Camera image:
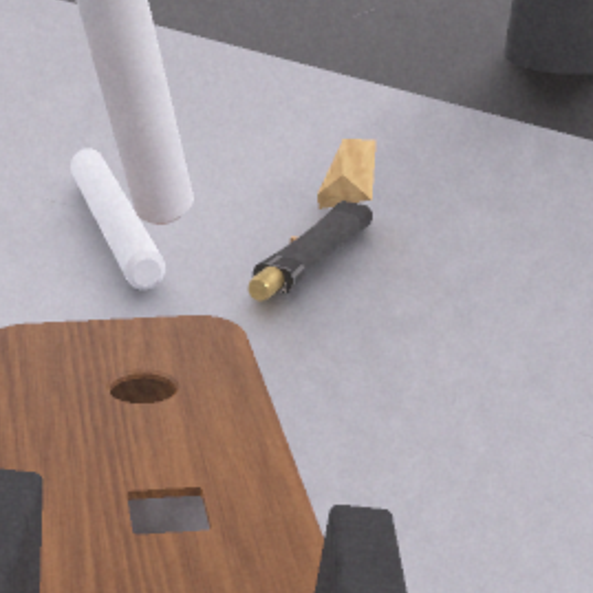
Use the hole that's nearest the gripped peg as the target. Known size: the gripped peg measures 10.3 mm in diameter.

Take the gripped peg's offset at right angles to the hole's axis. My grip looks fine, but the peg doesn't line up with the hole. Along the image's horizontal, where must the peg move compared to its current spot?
To the left of it.
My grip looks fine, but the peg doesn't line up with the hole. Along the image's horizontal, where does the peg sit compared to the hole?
To the right of it.
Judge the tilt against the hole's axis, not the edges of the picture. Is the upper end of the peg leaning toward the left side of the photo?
Yes
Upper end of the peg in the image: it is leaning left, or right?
left
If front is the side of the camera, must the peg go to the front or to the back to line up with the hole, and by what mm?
To the front, 7.2 mm.
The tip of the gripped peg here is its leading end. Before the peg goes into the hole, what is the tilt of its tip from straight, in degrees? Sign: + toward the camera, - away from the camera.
-14°
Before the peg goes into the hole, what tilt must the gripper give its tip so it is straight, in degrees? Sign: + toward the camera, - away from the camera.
+14°
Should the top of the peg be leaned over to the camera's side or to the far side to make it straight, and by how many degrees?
To the far side, 14 degrees.
